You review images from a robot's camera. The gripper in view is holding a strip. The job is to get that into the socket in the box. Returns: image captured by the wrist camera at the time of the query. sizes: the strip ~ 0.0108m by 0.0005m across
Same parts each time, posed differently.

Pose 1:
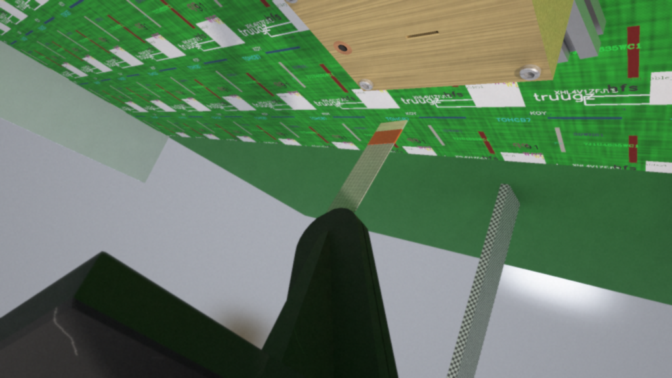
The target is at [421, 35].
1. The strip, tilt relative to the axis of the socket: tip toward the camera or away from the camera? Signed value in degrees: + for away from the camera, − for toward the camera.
+12
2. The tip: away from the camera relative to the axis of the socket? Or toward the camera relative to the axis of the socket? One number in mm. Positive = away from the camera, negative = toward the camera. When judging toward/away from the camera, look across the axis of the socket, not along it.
+7.2
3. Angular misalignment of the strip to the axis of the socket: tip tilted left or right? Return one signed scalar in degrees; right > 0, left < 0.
+9
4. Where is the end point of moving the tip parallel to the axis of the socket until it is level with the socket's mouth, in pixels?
[420, 49]

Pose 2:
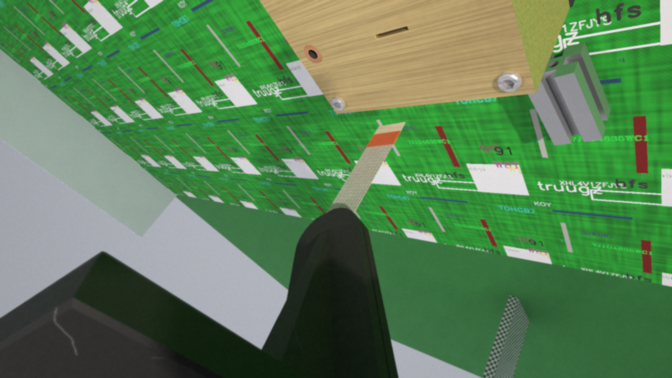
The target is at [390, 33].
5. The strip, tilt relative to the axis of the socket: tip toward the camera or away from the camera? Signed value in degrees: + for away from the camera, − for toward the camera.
+3
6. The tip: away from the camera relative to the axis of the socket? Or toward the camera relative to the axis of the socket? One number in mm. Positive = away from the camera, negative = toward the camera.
+20.4
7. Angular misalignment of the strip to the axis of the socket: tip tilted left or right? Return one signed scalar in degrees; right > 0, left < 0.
0
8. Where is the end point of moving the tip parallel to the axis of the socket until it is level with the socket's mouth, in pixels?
[406, 100]

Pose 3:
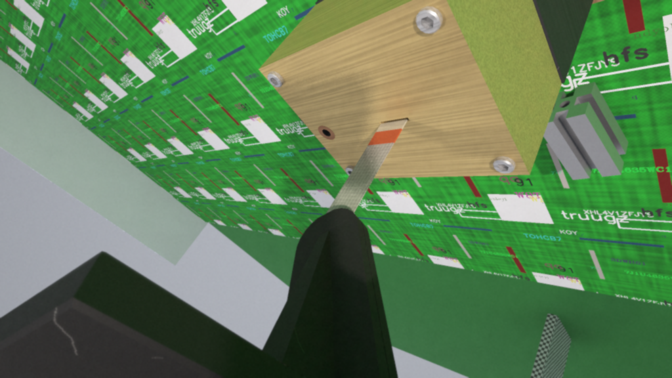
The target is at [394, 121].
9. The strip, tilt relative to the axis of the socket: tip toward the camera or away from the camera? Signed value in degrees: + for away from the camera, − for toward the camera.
0
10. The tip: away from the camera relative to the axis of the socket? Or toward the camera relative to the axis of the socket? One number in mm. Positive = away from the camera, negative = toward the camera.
0.0
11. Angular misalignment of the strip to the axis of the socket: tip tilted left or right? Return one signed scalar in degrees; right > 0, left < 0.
0
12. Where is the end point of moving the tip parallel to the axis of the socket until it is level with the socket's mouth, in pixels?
[394, 121]

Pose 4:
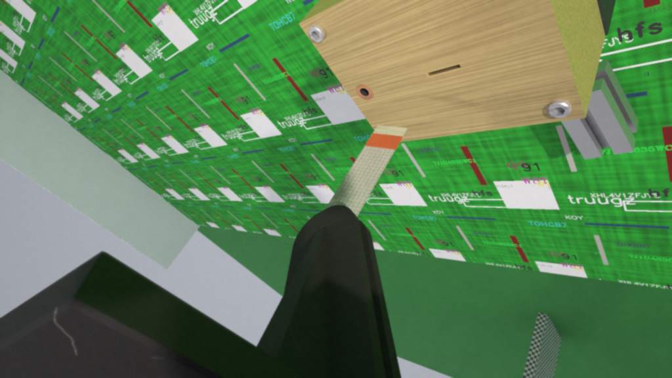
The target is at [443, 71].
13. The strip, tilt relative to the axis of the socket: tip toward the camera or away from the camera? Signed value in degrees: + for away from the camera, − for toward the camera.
+2
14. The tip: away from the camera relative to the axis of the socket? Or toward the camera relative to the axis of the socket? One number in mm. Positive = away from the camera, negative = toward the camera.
+13.4
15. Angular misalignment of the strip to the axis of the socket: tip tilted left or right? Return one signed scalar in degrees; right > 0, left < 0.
+1
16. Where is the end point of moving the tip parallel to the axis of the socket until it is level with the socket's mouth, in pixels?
[412, 90]

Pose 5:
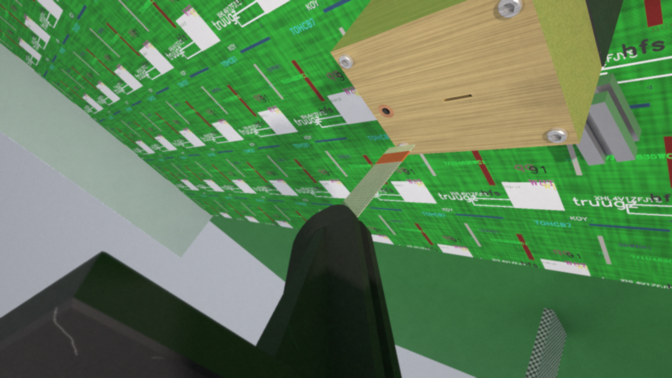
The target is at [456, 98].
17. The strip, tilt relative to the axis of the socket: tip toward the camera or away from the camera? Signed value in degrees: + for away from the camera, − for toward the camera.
+11
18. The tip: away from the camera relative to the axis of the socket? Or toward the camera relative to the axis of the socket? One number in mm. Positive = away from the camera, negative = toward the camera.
+1.1
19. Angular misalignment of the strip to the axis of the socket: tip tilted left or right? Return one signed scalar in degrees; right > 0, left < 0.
+7
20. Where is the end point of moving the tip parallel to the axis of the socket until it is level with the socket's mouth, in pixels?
[433, 89]

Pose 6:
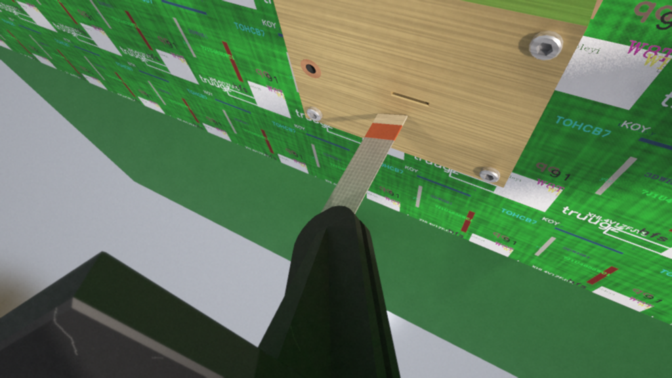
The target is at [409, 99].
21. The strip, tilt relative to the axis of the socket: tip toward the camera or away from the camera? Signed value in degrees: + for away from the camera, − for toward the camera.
-2
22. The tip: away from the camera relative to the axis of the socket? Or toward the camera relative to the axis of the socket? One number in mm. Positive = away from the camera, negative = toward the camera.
+10.4
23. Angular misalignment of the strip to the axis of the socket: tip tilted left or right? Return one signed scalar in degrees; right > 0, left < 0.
-1
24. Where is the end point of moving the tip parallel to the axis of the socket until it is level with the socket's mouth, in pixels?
[392, 114]

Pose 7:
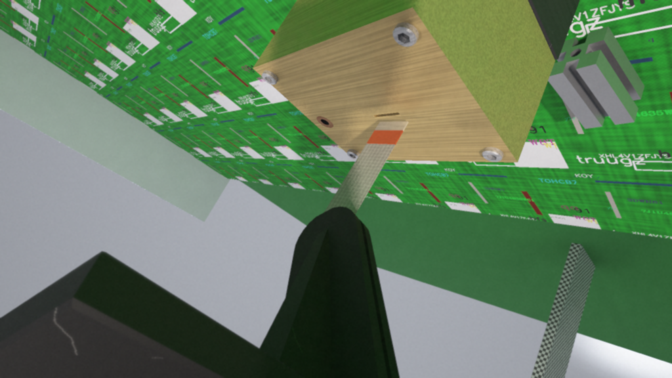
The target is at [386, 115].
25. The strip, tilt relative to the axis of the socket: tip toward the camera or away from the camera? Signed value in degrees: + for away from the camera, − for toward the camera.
+9
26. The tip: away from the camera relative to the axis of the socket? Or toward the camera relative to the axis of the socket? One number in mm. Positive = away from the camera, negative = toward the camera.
-3.3
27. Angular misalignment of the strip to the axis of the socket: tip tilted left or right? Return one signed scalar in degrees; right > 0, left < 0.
+4
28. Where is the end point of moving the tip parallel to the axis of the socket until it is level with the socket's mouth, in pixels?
[397, 115]

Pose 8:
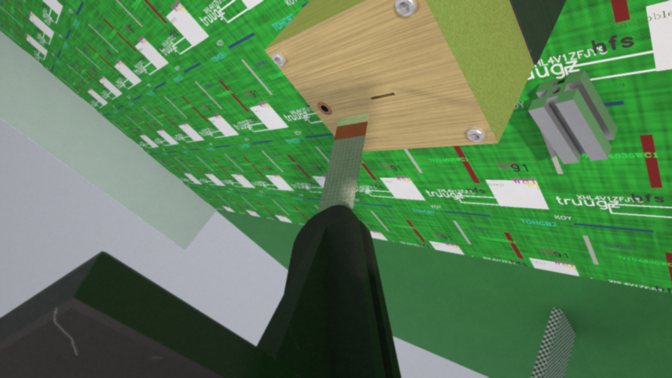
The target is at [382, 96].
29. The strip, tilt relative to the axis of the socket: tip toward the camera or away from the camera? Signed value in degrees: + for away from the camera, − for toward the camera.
+13
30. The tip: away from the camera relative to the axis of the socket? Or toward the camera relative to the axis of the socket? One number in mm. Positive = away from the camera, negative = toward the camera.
-5.2
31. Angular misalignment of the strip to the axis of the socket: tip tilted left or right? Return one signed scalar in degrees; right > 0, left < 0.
-17
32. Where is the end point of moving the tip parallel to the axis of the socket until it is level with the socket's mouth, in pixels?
[377, 82]
